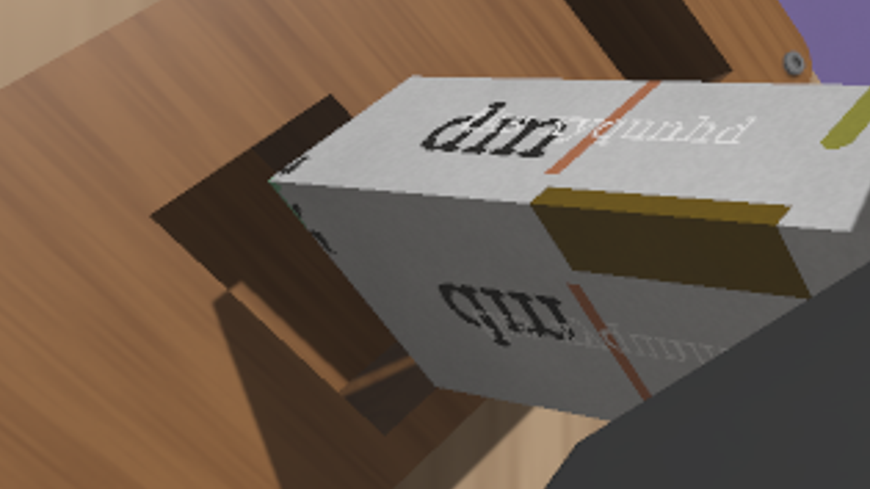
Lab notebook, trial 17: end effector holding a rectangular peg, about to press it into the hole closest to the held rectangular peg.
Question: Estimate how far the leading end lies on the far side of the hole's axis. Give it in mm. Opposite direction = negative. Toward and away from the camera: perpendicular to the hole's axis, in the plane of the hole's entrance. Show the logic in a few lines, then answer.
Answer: Leading end at [423, 235], hole at [358, 265]
Gap along the axis ≈ 14.7 mm
Pushed straight in, it lands at [377, 246]
Its miss has a component of 25.0 px further from the camera
Scale that way ≈ 8.22 px/mm
Offset = 25.0 / 8.22 = 3.0 mm
Answer: 3.0

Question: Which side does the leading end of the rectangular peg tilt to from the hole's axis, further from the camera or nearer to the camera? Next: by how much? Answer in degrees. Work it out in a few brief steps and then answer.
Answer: Leading end at [423, 235]
50 mm back along its center line: [733, 269]
If it were straight, that would be at [638, 182]
The difference has a component of 78.6 px further from the camera
At about 8.67 px/mm, that's 78.6 / 8.67 = 9.1 mm
Its rear end leans asin(9.1 / 50) = 10° that way, so its leading end points nearer to the camera
Answer: nearer, 10°

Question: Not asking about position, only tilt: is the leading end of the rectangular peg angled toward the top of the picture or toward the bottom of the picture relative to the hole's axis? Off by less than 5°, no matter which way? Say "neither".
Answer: up

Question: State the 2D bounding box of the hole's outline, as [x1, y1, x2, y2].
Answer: [148, 93, 526, 436]

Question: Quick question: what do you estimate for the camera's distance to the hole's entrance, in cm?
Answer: 17.8 cm
